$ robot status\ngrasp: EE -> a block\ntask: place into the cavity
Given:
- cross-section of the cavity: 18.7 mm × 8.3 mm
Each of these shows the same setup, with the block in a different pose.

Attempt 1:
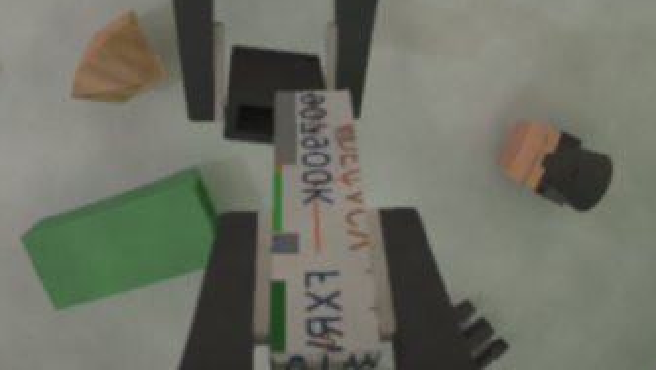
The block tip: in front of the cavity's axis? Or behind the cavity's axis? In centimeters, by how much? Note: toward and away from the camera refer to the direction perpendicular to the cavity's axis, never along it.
in front, 0.91 cm

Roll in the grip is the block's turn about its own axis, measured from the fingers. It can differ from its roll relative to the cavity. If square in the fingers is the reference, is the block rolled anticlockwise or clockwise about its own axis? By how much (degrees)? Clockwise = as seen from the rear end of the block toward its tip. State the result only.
0 deg

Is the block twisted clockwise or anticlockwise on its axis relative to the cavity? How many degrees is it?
anticlockwise, 10 deg

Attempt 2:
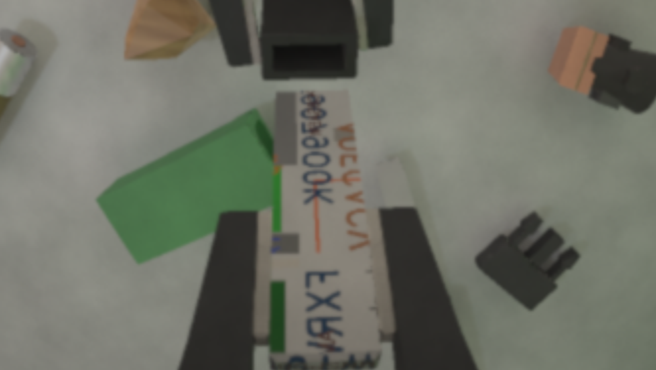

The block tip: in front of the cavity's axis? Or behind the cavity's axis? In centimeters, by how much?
0.00 cm

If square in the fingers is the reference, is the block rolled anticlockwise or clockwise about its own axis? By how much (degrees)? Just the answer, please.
0 deg

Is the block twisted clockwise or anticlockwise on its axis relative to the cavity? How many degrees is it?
0 deg

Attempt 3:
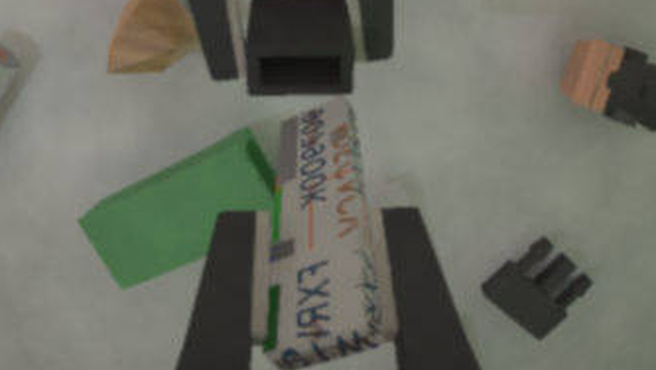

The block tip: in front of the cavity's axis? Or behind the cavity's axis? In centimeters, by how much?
behind, 1.09 cm

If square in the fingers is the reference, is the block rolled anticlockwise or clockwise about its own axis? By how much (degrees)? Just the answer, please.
anticlockwise, 27 deg

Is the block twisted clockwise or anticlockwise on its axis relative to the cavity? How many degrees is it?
anticlockwise, 28 deg

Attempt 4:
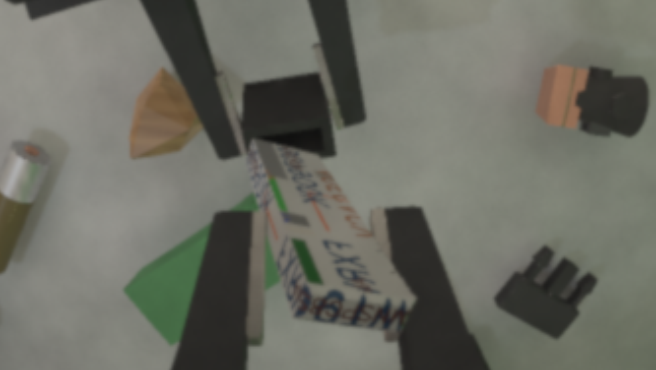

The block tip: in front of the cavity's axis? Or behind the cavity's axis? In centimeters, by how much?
in front, 1.05 cm

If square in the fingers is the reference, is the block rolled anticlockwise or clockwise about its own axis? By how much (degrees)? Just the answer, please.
clockwise, 19 deg

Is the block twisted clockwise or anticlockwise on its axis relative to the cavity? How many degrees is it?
clockwise, 29 deg

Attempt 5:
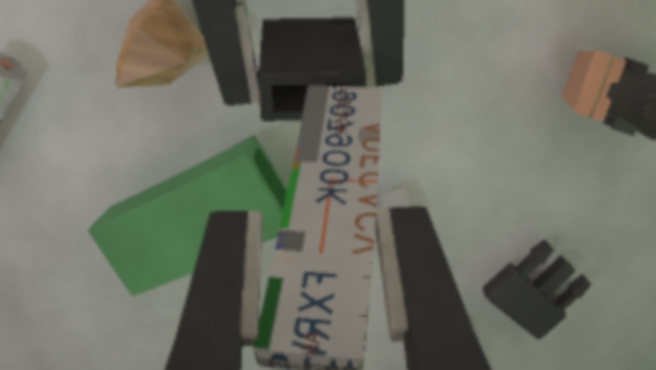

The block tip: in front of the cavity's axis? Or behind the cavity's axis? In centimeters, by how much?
in front, 0.16 cm

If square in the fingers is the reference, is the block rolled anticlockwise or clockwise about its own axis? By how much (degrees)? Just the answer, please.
anticlockwise, 2 deg

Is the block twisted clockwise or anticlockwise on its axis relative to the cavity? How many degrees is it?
anticlockwise, 2 deg

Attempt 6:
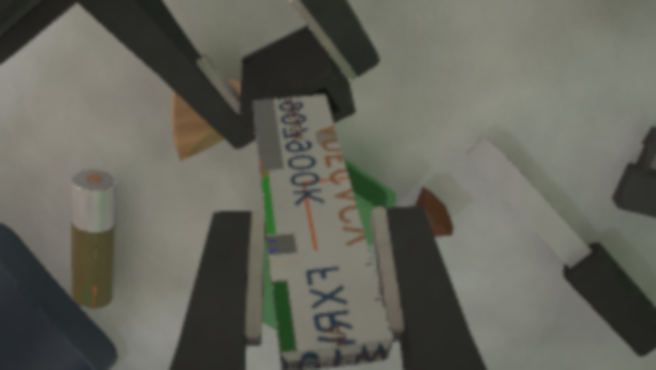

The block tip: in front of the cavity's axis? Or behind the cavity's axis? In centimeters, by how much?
in front, 0.44 cm

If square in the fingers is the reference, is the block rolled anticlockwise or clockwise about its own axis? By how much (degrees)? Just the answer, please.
0 deg

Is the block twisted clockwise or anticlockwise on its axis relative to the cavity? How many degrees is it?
clockwise, 28 deg

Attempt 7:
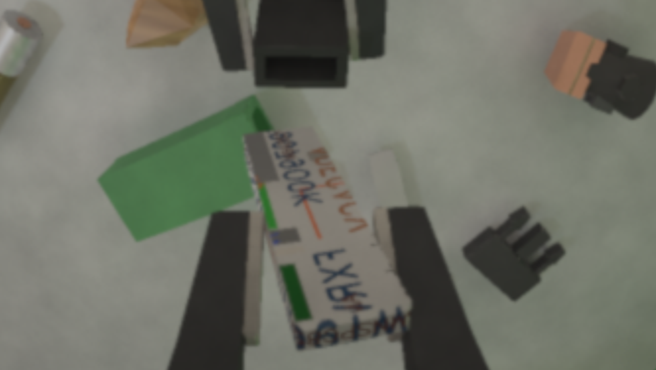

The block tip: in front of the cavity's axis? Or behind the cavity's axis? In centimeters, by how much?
behind, 0.48 cm

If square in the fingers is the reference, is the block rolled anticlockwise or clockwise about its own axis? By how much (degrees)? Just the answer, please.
anticlockwise, 2 deg

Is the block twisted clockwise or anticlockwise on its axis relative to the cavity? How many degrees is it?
anticlockwise, 1 deg

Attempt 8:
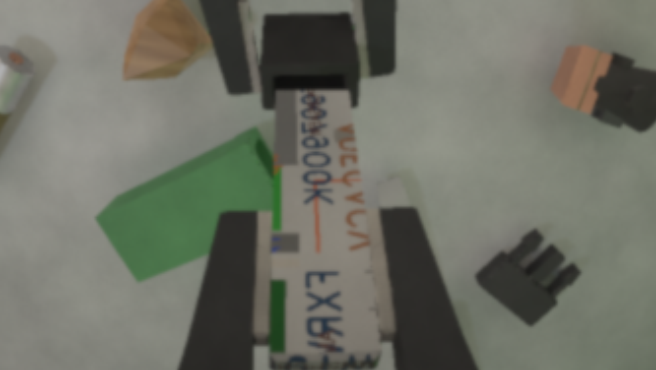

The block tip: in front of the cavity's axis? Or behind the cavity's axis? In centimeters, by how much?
in front, 0.50 cm

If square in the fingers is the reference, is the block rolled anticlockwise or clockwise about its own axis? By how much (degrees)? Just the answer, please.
clockwise, 1 deg

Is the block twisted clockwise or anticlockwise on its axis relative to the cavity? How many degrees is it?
clockwise, 1 deg
